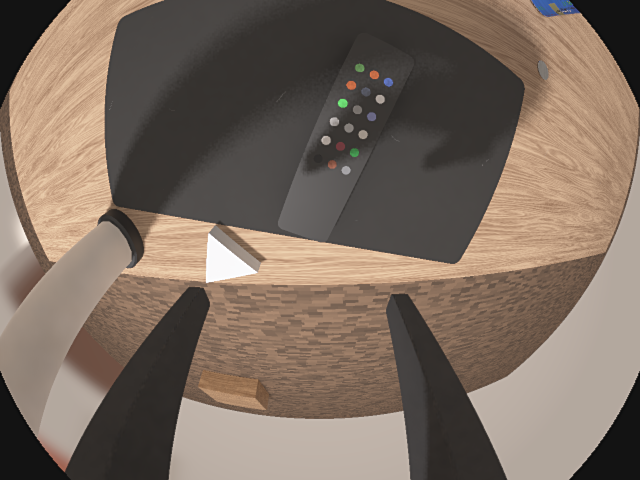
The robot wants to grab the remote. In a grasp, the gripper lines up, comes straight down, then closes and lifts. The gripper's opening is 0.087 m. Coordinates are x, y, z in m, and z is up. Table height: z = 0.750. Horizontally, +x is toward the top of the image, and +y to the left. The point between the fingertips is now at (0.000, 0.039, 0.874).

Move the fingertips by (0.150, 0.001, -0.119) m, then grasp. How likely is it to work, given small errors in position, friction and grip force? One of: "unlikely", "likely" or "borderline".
unlikely

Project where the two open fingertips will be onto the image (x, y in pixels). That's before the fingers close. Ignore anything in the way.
(251, 38) and (359, 36)

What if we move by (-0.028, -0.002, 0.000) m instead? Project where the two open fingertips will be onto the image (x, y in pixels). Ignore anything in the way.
(226, 329) and (380, 334)

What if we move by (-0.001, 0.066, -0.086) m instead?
(185, 219) and (277, 219)

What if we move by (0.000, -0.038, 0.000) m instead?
(281, 300) and (454, 295)

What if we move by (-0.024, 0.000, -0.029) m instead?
(235, 289) and (370, 293)
